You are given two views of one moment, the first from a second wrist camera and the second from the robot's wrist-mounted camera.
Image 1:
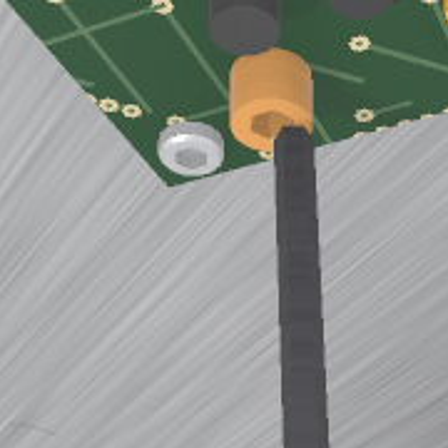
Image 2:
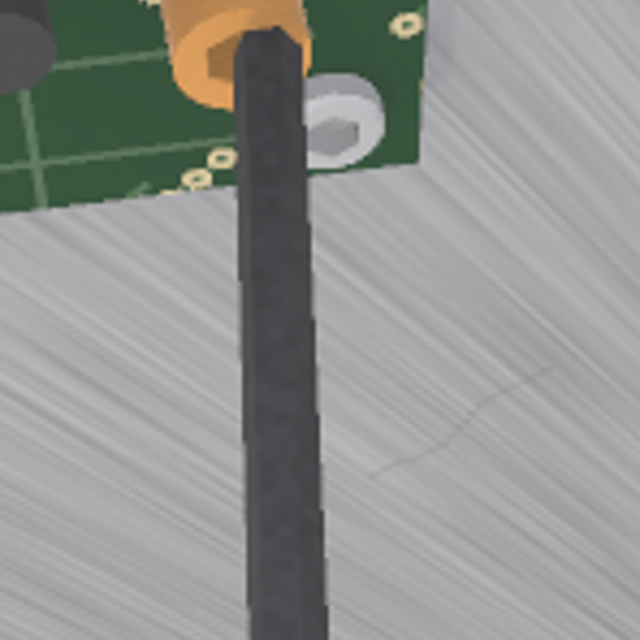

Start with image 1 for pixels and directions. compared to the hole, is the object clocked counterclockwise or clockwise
clockwise

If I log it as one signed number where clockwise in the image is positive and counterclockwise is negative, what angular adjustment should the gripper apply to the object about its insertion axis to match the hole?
-21°

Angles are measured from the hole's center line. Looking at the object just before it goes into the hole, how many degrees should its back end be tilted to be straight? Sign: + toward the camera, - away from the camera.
-9°

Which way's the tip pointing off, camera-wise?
Away from the camera.

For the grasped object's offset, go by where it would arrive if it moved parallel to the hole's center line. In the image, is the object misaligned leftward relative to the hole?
No

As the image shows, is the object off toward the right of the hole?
Yes

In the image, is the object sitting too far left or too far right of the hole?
Right
